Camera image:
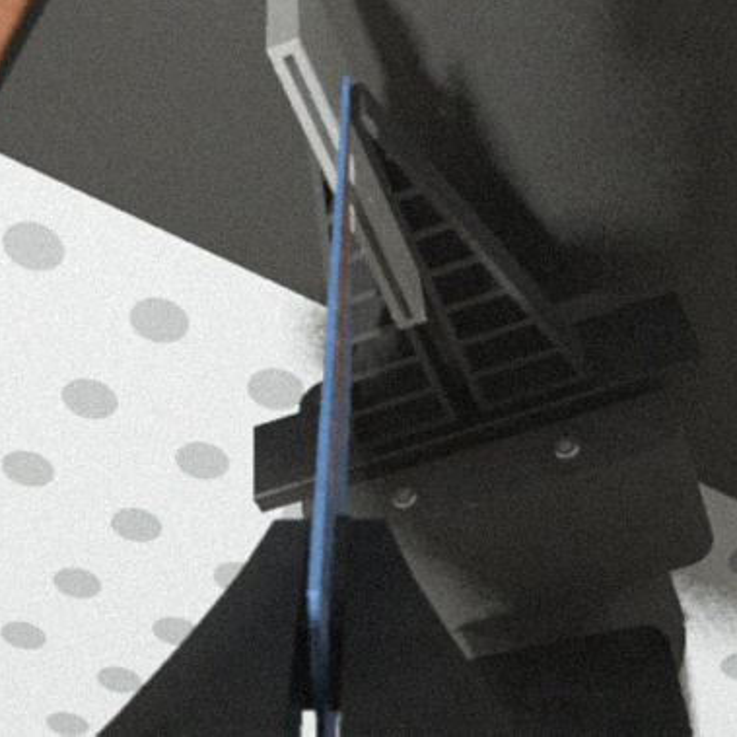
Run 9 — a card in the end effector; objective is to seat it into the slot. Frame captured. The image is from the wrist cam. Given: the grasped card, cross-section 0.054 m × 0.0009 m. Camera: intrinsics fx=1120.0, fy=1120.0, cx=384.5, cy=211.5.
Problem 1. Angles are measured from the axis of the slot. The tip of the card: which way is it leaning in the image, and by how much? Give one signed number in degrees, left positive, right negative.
-4.6°
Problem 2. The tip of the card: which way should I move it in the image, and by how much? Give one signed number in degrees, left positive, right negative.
4.6°
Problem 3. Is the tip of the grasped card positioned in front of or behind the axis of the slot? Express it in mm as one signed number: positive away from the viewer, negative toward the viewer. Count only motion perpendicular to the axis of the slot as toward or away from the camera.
2.1
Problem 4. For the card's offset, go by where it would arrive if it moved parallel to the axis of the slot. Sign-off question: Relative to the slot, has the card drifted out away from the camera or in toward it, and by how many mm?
Out away from the camera, 2.1 mm
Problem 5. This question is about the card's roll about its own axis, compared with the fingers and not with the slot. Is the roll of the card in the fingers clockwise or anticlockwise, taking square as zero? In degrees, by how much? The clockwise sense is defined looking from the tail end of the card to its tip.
0.6° clockwise
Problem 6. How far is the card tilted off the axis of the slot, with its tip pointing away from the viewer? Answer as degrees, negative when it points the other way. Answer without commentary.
-1.1
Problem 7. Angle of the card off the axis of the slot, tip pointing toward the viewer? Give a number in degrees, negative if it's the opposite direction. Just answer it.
1.1
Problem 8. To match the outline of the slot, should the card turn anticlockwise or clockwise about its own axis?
Anticlockwise
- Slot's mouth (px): (353, 198)
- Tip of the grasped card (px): (347, 227)
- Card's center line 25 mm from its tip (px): (342, 334)
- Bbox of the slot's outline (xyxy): [283, 57, 413, 318]
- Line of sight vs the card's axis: 36.7°
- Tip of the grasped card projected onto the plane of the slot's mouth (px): (346, 210)
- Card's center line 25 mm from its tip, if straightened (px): (356, 331)
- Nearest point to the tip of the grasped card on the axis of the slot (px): (355, 215)
